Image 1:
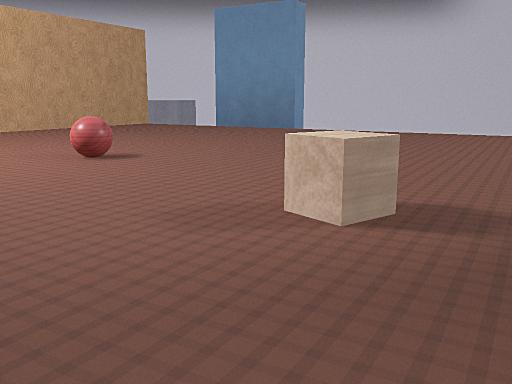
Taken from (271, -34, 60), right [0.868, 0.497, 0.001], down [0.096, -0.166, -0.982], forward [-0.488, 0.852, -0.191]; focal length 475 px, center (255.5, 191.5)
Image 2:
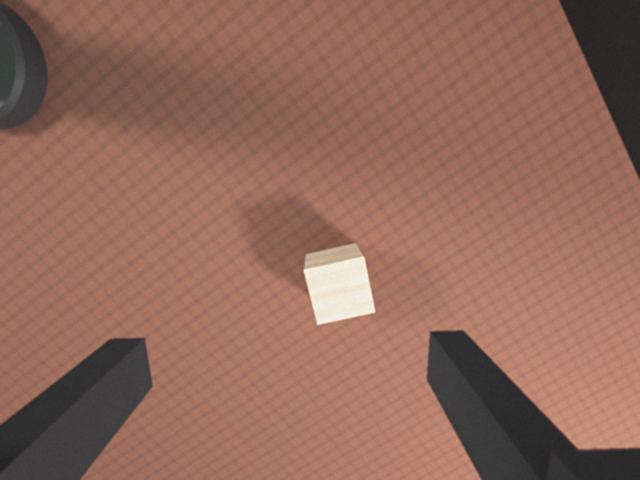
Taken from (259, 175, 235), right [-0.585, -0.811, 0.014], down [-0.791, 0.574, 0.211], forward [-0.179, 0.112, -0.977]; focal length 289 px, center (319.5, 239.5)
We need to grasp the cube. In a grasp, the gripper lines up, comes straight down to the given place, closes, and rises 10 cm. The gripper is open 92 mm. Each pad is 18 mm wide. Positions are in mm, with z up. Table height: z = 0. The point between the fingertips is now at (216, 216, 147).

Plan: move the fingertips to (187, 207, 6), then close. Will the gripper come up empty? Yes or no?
No
